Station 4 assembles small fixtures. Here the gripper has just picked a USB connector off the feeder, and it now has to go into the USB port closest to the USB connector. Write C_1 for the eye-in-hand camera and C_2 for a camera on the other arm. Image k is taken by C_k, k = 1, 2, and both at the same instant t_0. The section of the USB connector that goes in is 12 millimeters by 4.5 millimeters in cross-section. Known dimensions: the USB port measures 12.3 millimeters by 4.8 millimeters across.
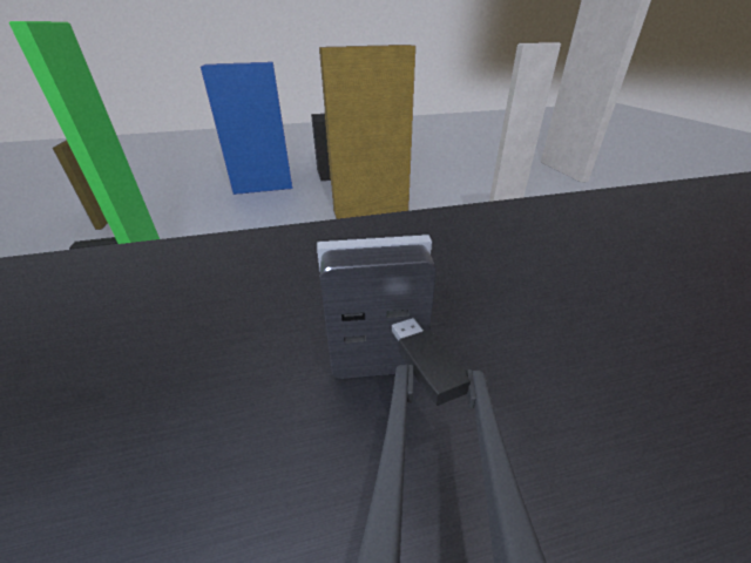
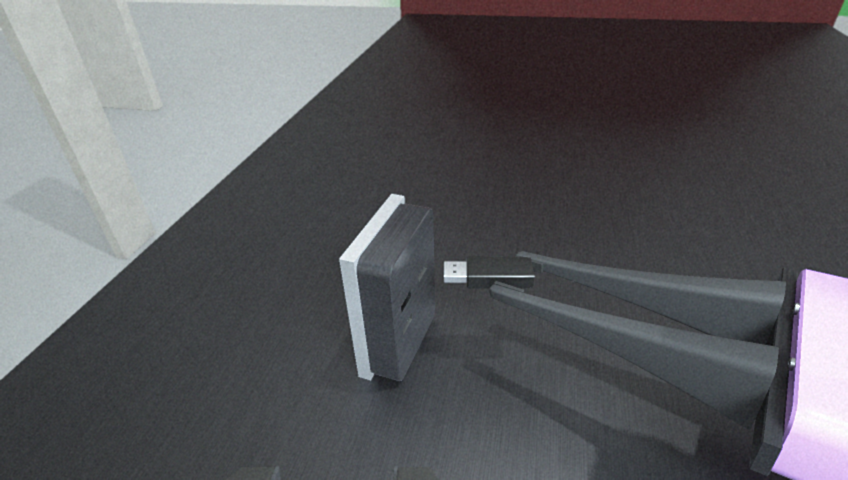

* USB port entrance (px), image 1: (398, 313)
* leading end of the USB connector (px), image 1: (402, 324)
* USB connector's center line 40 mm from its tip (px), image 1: (445, 383)
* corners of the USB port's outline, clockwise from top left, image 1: (386, 311), (409, 309), (409, 316), (386, 317)
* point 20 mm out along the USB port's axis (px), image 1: (404, 340)
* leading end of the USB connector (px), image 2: (444, 271)
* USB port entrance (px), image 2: (422, 271)
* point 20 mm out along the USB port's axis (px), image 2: (458, 279)
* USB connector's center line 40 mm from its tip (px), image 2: (520, 272)
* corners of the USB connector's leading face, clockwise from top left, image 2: (444, 261), (444, 267), (443, 282), (443, 276)
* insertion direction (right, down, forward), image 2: [-0.94, -0.19, 0.30]
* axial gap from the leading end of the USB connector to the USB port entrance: 12.0 mm
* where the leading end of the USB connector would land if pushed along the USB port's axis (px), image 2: (422, 267)
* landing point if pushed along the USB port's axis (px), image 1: (398, 309)
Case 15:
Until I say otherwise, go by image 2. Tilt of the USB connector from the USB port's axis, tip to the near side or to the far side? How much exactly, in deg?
near side, 13°
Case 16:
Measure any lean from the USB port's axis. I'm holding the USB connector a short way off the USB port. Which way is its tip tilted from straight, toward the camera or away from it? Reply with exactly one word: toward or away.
toward
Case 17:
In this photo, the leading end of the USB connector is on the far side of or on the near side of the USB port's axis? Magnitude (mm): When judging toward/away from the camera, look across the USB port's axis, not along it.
near side, 1.8 mm
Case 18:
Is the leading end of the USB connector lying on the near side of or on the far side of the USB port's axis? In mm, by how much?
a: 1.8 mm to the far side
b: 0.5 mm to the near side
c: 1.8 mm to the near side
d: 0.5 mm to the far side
c
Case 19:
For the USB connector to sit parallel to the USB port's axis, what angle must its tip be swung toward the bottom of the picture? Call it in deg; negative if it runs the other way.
-12
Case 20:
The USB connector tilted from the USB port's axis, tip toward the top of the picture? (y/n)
no
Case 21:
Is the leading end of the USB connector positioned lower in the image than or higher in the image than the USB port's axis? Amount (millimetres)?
higher, 2.4 mm
